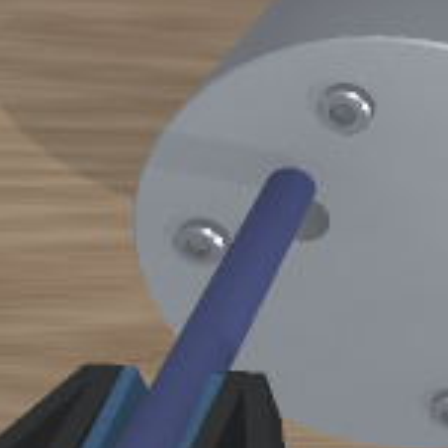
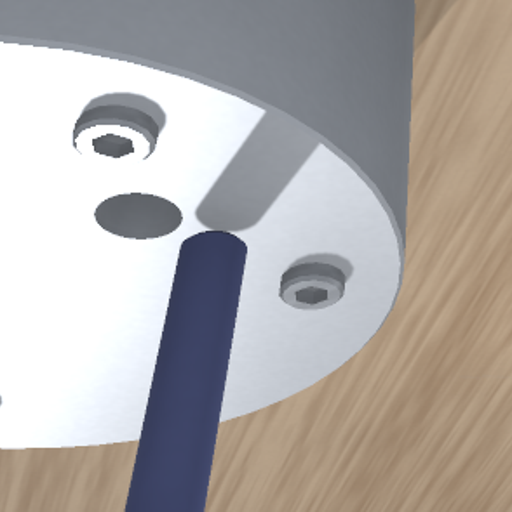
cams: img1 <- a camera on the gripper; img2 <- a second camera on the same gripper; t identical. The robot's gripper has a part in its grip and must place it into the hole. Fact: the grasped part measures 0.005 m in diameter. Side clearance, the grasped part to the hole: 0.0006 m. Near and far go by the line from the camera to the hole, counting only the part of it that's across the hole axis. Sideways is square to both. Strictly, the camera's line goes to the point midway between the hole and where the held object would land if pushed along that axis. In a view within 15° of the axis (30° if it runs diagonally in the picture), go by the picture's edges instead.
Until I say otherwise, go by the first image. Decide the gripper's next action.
Tilt the part's tail end 2° to the left, pivoting on its tip. Shift the part 2.5 mm to the right and 5.4 mm away from the viewer. Then guide it straight in.
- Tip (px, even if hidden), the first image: [292, 183]
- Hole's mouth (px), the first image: [300, 218]
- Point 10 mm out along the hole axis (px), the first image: [260, 289]
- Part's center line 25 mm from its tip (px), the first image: [184, 390]
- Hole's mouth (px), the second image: [138, 216]
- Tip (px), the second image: [215, 243]
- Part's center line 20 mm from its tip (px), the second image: [169, 488]
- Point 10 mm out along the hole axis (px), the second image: [112, 326]
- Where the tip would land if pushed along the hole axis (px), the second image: [217, 228]
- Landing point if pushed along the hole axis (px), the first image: [298, 174]
